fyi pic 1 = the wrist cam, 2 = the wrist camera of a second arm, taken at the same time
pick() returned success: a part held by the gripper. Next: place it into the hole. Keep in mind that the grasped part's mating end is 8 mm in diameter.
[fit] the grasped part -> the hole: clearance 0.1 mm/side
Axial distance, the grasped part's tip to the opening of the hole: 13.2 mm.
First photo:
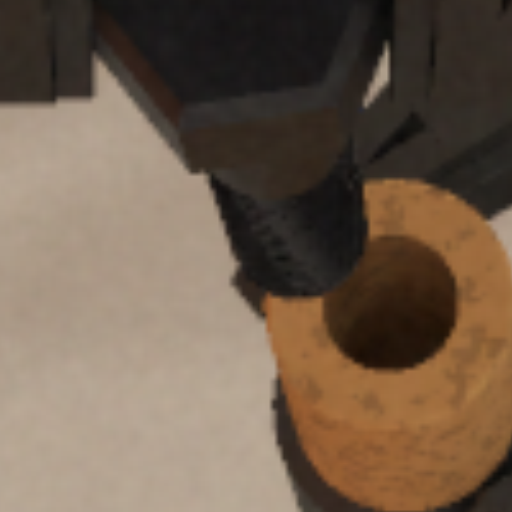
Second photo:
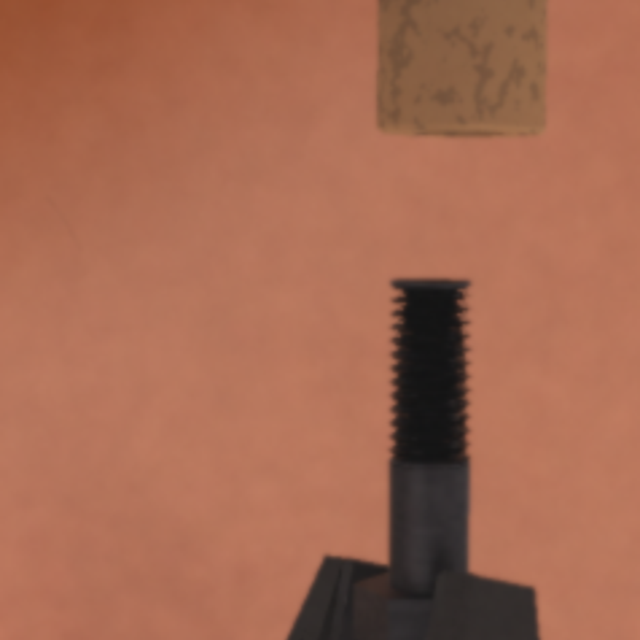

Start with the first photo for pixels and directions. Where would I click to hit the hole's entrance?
(390, 303)
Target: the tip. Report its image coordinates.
(299, 233)
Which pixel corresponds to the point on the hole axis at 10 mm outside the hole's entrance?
(381, 250)
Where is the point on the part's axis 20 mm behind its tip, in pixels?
(266, 101)
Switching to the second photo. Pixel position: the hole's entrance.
(461, 133)
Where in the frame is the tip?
(430, 279)
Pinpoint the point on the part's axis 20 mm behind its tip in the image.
(429, 491)
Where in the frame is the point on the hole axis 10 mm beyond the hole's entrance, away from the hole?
(460, 245)
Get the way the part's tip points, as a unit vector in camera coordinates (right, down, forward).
[0.01, -0.99, -0.14]
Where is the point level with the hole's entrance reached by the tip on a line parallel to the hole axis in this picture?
(431, 135)
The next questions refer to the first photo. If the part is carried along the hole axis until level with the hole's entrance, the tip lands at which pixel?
(316, 304)
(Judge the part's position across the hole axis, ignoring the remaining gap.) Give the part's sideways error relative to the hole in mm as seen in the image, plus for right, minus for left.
-4 mm
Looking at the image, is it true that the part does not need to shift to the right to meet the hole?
No
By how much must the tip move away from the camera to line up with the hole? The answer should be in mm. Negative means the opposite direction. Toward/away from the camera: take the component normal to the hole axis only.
-1
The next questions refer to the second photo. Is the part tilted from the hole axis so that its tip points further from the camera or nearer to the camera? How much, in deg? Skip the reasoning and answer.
0 degrees
